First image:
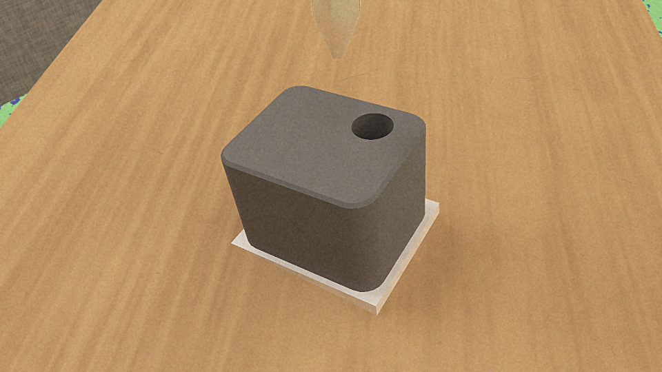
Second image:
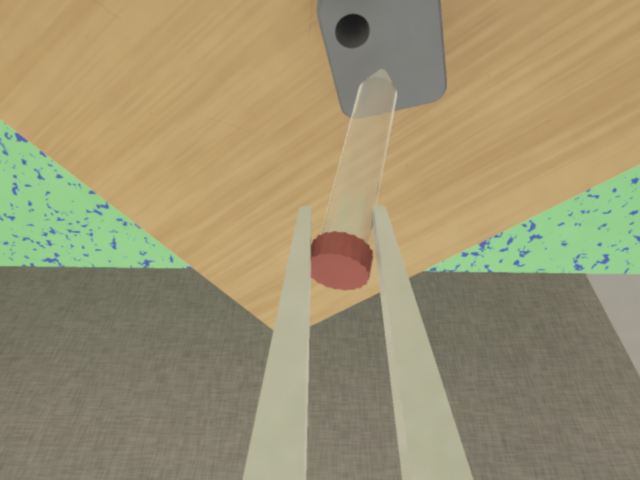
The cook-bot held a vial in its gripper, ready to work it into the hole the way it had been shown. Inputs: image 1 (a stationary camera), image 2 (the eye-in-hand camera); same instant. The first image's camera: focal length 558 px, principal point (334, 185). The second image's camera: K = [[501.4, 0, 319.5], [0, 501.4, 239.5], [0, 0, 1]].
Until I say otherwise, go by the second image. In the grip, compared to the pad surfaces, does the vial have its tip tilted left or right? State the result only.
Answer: Right
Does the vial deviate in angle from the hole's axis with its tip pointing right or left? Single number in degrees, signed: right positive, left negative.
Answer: +13
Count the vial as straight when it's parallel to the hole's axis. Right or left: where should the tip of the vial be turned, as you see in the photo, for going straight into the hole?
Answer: left
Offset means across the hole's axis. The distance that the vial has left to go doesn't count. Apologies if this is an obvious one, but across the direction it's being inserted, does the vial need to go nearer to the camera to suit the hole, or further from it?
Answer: nearer
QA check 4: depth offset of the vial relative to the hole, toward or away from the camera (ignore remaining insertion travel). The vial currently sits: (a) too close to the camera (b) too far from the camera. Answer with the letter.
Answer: b
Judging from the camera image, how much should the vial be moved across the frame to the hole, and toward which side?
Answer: 10.3 mm toward the left
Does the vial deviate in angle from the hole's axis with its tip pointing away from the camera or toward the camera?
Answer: Toward
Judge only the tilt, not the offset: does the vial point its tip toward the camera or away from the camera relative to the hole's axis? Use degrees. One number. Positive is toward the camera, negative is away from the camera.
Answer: +5
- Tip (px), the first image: (338, 56)
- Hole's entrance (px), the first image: (372, 126)
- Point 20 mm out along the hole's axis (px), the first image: (369, 81)
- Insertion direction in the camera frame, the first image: [0.10, 0.71, 0.69]
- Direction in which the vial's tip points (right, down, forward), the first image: [0.05, 0.86, 0.51]
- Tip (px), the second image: (382, 73)
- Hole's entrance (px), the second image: (352, 31)
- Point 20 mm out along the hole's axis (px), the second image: (354, 51)
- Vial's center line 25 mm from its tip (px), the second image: (373, 111)
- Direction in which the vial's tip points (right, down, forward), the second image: [0.21, -0.78, 0.59]
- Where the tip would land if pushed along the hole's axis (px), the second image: (375, 36)
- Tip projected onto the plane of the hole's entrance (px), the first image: (347, 138)
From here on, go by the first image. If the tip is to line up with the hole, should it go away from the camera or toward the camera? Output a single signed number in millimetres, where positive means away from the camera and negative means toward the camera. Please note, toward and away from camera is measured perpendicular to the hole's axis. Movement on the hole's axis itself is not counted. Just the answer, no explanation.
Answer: +5.7
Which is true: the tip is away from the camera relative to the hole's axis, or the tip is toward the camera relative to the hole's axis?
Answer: Toward
